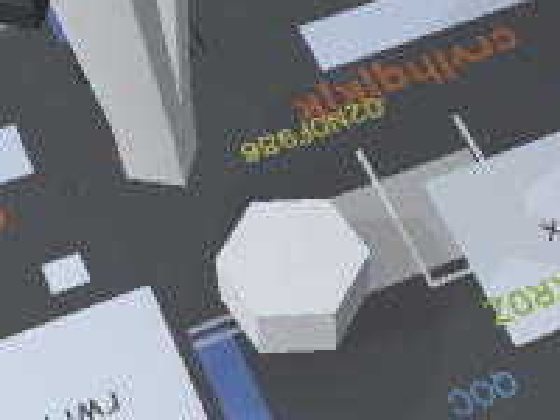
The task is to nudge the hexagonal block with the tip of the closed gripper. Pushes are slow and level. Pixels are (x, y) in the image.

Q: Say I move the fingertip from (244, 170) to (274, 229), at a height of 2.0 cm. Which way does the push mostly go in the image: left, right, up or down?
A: down

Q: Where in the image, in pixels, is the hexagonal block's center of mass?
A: (293, 275)

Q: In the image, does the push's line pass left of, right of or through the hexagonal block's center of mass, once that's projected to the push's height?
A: Through it

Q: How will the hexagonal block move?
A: It slides along with almost no turn.
